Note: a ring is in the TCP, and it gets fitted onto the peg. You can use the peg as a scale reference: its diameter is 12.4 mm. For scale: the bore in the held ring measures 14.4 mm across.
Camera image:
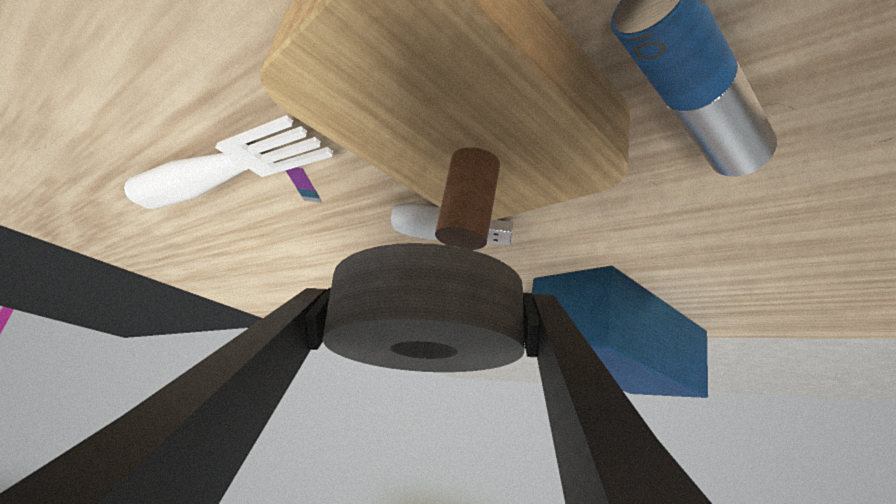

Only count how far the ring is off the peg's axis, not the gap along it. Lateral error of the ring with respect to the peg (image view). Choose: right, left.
Left
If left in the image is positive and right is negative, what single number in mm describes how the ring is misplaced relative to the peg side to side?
+5.2 mm
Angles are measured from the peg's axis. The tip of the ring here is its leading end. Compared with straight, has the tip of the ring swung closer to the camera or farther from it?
farther
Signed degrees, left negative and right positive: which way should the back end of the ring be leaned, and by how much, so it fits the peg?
-8°
